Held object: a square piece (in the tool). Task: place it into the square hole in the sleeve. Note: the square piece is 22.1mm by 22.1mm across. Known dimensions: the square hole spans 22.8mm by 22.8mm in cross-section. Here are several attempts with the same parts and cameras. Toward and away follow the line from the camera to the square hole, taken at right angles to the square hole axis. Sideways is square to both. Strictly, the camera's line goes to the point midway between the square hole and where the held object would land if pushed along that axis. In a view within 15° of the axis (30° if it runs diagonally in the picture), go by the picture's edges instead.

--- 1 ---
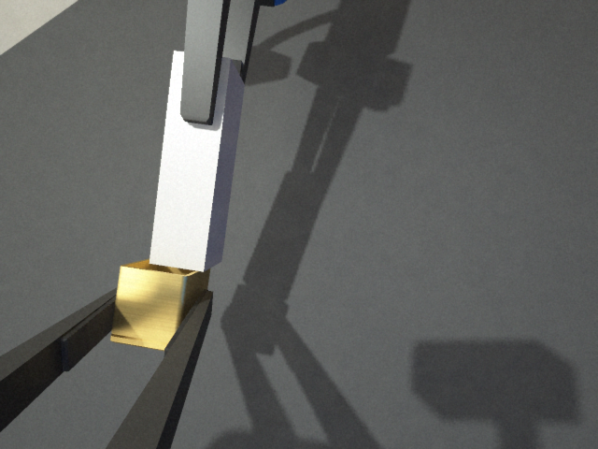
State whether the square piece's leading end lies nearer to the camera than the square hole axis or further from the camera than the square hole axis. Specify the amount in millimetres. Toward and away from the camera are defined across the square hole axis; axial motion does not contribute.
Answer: further, 6.0 mm
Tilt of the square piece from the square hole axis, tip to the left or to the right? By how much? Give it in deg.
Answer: right, 1°
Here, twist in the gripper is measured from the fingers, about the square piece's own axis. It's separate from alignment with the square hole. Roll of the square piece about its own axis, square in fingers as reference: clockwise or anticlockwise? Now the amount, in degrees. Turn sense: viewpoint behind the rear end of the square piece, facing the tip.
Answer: 0°
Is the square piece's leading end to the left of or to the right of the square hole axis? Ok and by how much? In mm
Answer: right, 6.9 mm
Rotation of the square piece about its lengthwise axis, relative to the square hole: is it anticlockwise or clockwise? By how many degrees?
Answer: 0°
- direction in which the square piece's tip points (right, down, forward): [-0.14, 0.99, 0.05]
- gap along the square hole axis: 0.6 mm

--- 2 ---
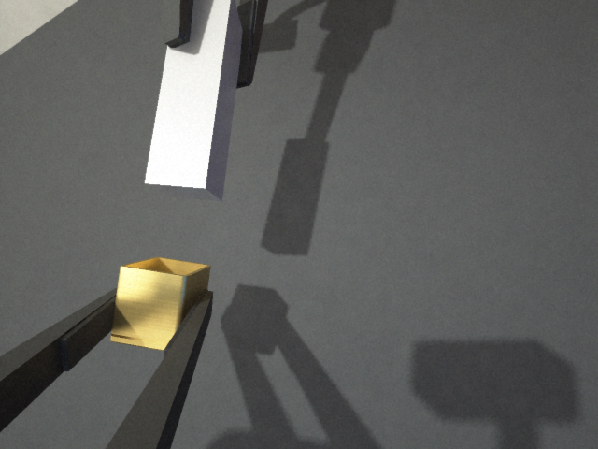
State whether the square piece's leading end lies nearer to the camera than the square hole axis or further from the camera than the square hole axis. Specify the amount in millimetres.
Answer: nearer, 1.1 mm
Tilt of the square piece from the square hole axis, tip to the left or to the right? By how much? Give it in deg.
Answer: 0°
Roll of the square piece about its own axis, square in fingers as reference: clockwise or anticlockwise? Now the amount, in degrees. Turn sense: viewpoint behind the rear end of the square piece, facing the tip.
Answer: anticlockwise, 32°
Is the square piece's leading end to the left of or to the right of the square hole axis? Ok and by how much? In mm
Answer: right, 2.5 mm
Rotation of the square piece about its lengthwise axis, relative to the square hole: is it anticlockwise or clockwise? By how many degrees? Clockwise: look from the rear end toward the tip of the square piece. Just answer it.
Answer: anticlockwise, 1°
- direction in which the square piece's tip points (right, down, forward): [-0.09, 0.99, -0.13]
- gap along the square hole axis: 30.0 mm

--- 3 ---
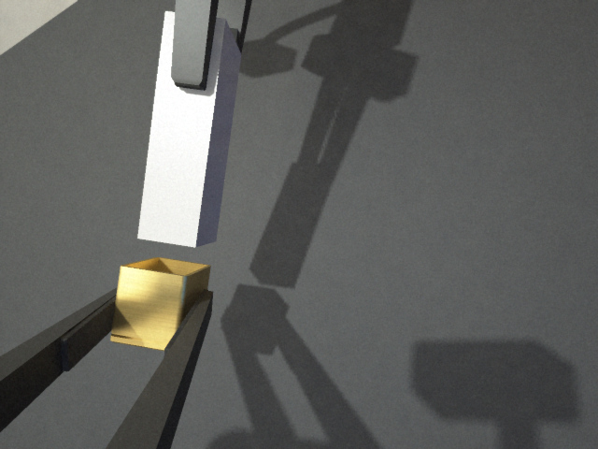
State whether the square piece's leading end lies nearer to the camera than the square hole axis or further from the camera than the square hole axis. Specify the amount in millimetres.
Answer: further, 0.6 mm
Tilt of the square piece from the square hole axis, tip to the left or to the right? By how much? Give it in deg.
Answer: right, 1°
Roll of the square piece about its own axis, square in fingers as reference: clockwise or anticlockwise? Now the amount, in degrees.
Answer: 0°
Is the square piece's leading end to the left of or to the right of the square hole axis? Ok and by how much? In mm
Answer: right, 2.4 mm
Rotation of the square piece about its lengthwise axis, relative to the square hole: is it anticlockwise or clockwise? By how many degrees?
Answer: 0°
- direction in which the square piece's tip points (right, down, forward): [-0.15, 0.99, 0.04]
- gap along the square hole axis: 10.6 mm

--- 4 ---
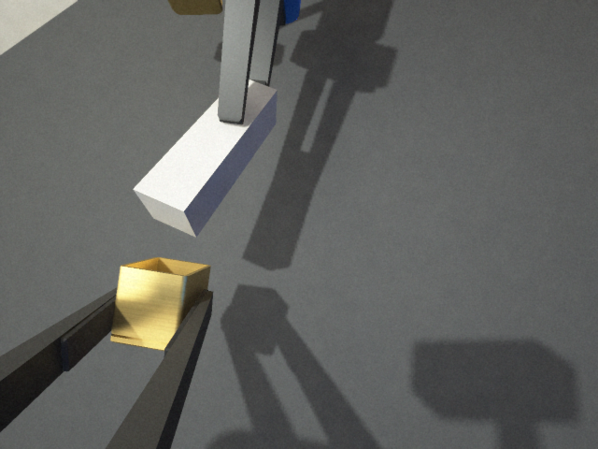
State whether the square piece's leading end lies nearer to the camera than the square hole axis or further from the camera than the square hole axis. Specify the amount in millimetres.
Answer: further, 4.2 mm
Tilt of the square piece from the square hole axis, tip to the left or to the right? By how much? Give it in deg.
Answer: left, 27°
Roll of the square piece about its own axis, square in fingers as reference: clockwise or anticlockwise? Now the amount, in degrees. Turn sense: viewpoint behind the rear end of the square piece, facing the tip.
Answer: clockwise, 5°
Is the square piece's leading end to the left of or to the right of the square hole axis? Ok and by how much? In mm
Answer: left, 3.8 mm
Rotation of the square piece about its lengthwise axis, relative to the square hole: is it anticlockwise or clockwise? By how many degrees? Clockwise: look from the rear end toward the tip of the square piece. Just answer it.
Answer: 0°
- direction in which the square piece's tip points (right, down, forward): [-0.39, 0.79, -0.48]
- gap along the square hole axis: 19.9 mm

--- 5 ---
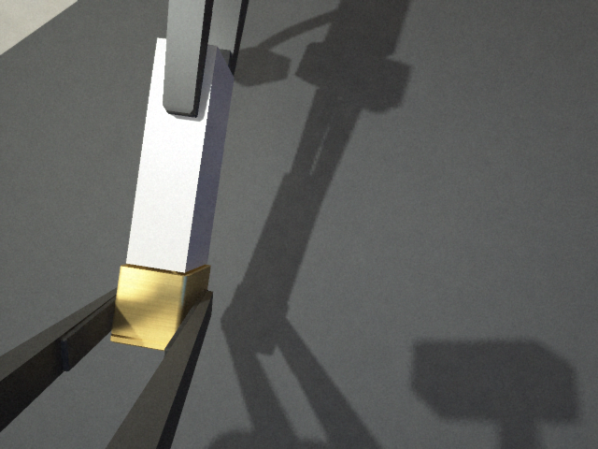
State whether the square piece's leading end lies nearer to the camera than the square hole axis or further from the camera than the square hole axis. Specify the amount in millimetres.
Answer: 0.0 mm
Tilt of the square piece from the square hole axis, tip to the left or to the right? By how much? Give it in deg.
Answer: 0°
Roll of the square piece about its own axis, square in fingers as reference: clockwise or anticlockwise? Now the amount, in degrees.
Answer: 0°
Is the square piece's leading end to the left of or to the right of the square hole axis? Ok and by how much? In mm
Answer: 0.0 mm
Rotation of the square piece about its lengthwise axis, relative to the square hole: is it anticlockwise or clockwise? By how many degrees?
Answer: 0°
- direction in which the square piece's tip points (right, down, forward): [-0.15, 0.99, 0.02]
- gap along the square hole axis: 0.9 mm

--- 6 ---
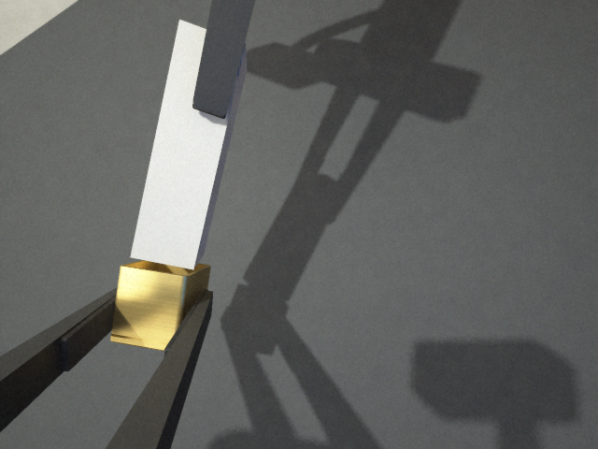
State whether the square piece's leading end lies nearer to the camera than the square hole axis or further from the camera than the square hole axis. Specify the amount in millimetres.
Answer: further, 0.2 mm
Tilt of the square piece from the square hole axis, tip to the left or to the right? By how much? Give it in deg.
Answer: left, 4°
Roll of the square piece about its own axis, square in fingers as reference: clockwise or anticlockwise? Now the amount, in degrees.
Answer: clockwise, 10°
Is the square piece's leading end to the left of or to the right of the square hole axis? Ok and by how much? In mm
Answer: left, 0.1 mm
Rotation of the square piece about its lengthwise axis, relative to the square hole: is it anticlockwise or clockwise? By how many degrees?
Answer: anticlockwise, 13°
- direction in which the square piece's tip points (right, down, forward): [-0.25, 0.96, 0.09]
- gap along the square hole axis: 3.8 mm

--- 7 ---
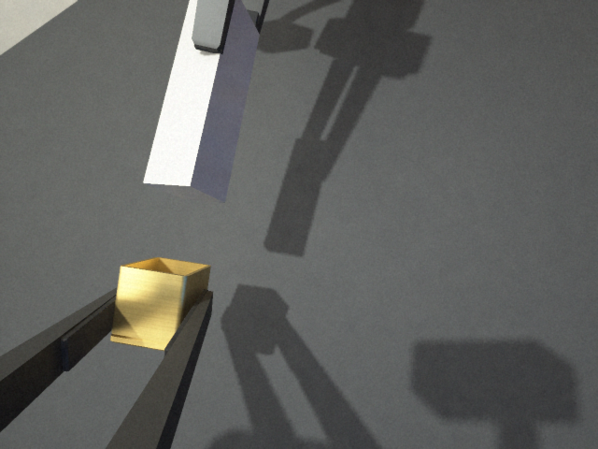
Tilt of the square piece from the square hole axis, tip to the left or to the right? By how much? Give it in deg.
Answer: left, 4°
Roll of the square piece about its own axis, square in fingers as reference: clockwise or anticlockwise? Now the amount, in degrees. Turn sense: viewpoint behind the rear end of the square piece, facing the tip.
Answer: clockwise, 18°
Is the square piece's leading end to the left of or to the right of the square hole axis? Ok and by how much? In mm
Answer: right, 2.2 mm
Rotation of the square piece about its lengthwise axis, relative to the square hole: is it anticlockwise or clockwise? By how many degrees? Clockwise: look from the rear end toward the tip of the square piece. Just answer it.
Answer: clockwise, 18°
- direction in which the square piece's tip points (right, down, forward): [-0.16, 0.98, -0.15]
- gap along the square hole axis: 29.8 mm

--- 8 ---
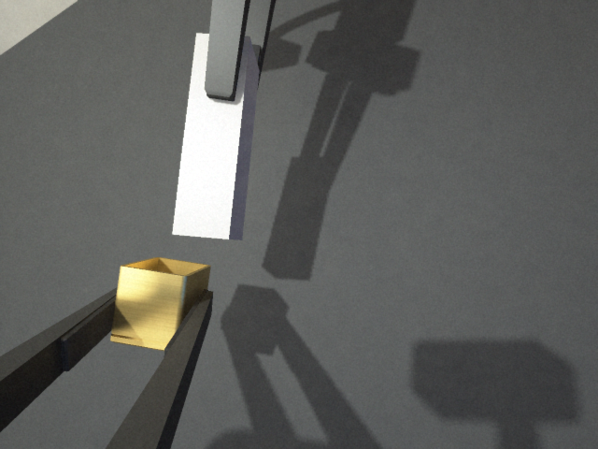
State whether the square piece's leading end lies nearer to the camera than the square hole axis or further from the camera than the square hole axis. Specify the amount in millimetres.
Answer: further, 0.8 mm
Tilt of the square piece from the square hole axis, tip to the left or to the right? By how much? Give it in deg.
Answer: right, 2°
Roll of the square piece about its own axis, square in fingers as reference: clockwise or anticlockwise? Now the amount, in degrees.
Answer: 0°
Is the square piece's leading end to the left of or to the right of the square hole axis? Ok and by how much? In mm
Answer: right, 13.9 mm
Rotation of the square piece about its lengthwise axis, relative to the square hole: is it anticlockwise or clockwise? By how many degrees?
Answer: 0°
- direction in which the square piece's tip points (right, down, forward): [-0.09, 0.99, -0.07]
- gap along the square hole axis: 13.0 mm
